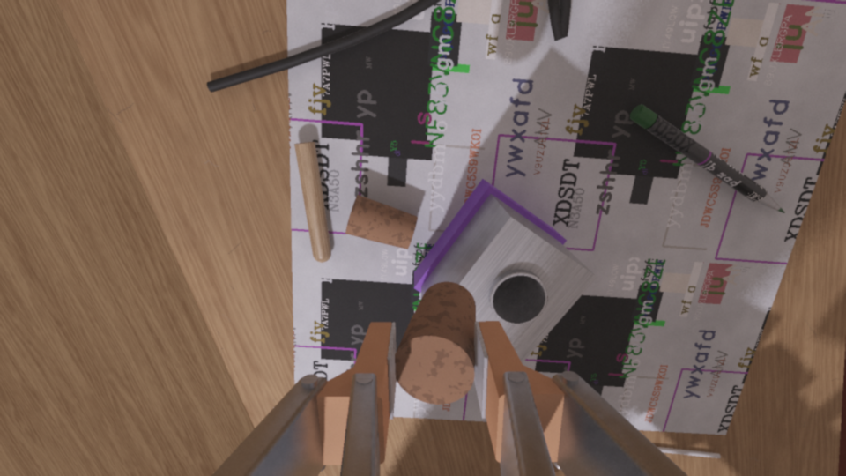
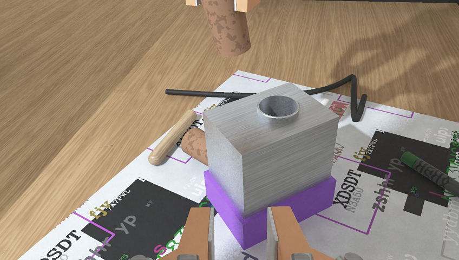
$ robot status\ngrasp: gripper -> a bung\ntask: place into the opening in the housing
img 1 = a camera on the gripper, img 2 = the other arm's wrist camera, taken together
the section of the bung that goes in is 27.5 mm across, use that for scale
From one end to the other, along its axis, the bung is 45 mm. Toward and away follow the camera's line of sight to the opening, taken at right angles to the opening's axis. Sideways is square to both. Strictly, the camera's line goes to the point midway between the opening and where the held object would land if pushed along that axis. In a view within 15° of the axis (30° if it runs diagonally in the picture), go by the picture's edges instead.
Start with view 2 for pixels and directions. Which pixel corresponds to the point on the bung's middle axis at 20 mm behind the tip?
(228, 24)

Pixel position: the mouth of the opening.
(278, 105)

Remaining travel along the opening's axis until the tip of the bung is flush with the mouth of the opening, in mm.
32.5 mm

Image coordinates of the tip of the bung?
(234, 49)

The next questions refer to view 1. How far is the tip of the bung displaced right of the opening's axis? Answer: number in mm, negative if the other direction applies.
-33.7

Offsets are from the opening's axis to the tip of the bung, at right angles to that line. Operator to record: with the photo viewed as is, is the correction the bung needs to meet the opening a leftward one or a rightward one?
Rightward

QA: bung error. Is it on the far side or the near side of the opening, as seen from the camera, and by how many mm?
Near side, 25.9 mm

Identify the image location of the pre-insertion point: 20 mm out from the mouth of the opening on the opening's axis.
(528, 317)

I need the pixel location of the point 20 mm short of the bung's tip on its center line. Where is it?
(442, 330)

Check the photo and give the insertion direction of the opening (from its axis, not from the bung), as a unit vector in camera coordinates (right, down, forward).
[-0.01, -0.30, 0.96]

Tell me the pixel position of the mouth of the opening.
(519, 299)

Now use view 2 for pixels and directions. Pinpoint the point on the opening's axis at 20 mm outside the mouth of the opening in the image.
(279, 81)

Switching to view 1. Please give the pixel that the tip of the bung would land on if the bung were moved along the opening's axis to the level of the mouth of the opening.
(444, 278)

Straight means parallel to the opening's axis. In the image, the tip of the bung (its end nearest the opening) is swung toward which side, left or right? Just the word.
right

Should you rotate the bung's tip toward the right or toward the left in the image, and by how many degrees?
Toward the left, 11°

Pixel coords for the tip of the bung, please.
(448, 306)

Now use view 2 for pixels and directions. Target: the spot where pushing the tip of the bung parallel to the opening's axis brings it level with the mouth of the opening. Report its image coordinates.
(236, 87)

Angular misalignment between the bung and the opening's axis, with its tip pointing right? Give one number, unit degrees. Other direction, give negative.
11

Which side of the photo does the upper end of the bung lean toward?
The left.
